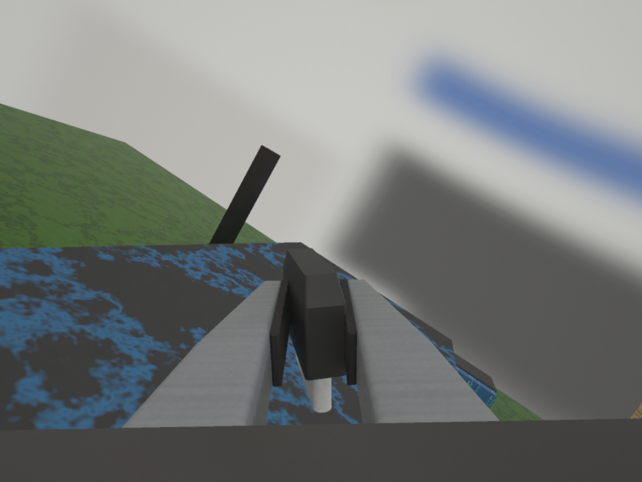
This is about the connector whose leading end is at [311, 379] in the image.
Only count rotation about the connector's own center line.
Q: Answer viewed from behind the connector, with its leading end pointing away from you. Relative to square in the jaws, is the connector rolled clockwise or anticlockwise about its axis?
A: Anticlockwise
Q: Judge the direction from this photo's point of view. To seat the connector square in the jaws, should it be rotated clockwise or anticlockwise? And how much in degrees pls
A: 12° clockwise
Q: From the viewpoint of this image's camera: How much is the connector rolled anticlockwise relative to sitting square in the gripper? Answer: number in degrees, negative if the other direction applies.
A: 12
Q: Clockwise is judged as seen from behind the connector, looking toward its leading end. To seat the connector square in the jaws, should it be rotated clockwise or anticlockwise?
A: Clockwise
